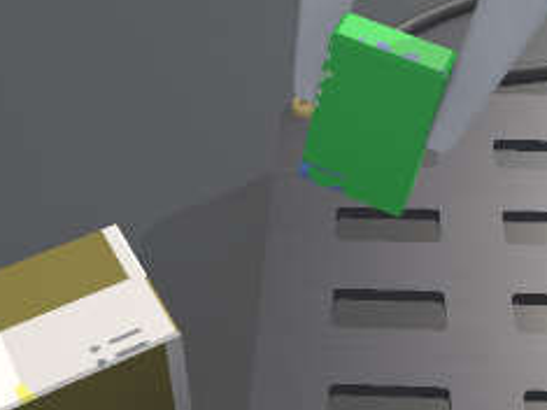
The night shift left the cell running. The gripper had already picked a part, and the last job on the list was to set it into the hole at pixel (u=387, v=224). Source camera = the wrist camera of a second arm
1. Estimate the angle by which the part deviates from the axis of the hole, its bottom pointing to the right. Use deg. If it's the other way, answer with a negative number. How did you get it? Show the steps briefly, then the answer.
Bottom at (354, 186)
30 mm back along its center line: (394, 44)
If it were straight, that would be at (354, 35)
The difference has a component of 39.4 px to the right
At about 6.95 px/mm, that's 39.4 / 6.95 = 5.7 mm
Its upper end leans asin(5.7 / 30) = 11° that way, so its bottom points to the left
Answer: -11

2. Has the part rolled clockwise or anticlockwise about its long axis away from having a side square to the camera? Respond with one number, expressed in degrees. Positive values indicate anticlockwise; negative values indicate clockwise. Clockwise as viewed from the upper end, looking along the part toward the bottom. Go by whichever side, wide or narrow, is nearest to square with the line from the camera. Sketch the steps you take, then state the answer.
Across its bottom, its midline runs from (306, 166) to (402, 205)
Square to the camera, that would run from (304, 171) to (404, 200)
So it's rolled about 8° clockwise
Answer: -8

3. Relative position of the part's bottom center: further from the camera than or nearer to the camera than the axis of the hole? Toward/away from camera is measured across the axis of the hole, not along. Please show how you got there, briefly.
Bottom at (354, 186), hole at (387, 224)
Gap along the axis ≈ 23.7 mm
Pushed straight in, it lands at (354, 285)
Its miss has a component of 62.0 px nearer to the camera
Scale that way ≈ 4.16 px/mm
Offset = 62.0 / 4.16 = 14.9 mm
Answer: nearer

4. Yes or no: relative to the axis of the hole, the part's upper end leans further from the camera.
no

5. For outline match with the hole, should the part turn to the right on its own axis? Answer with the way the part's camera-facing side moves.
yes

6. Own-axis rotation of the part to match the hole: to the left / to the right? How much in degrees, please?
right, 18°

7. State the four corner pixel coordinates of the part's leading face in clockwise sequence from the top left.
(313, 155), (408, 193), (397, 218), (300, 178)

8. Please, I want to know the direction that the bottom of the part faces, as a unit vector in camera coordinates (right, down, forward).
[-0.15, 0.75, 0.65]
